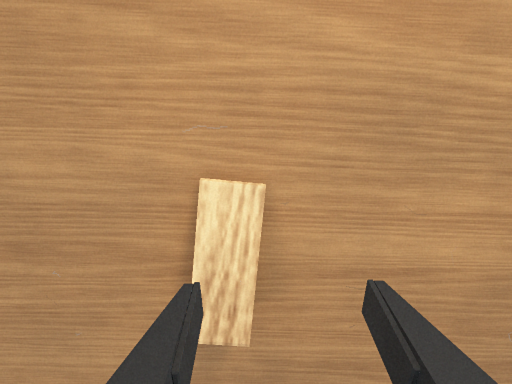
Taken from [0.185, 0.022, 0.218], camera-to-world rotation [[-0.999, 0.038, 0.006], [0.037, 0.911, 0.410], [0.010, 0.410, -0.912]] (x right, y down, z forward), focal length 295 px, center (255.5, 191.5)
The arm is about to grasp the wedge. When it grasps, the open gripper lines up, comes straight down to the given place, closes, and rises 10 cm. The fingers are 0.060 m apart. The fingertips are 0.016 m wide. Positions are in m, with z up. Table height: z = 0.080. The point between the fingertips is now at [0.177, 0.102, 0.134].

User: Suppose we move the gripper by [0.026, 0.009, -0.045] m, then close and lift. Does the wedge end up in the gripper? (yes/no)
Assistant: yes

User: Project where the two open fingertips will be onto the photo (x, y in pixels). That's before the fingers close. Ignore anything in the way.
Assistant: [168, 249] and [283, 247]

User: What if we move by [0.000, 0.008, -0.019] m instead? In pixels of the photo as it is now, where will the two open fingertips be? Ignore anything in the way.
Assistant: [209, 281] and [346, 279]

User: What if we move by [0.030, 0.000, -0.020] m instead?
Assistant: [139, 267] and [278, 264]

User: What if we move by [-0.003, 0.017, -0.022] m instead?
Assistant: [219, 289] and [349, 287]

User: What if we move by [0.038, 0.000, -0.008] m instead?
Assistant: [109, 286] and [260, 284]
